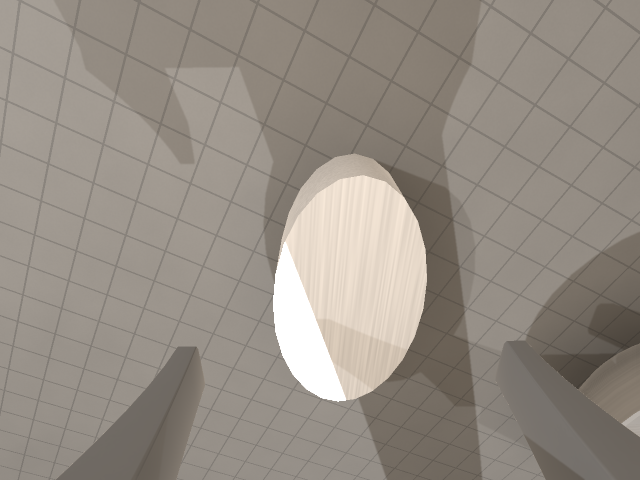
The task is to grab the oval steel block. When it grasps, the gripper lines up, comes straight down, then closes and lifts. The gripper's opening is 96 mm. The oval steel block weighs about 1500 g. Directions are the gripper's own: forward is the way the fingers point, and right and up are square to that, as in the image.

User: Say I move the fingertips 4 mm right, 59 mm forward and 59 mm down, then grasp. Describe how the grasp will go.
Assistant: It slips out of the fingers as they lift.

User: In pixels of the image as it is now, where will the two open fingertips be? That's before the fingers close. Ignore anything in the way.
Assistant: [256, 365] and [436, 361]

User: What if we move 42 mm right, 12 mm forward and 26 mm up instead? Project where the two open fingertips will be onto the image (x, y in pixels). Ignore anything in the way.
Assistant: [329, 274] and [628, 269]

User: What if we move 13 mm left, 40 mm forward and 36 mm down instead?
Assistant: [208, 359] and [417, 355]

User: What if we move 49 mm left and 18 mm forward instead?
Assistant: [80, 331] and [345, 326]

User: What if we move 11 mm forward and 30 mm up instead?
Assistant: [196, 266] and [503, 261]

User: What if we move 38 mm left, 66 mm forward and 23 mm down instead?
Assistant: [168, 302] and [358, 299]

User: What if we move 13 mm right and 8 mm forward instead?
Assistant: [246, 347] and [527, 342]

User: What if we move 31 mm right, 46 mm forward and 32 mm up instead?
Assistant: [298, 216] and [541, 212]
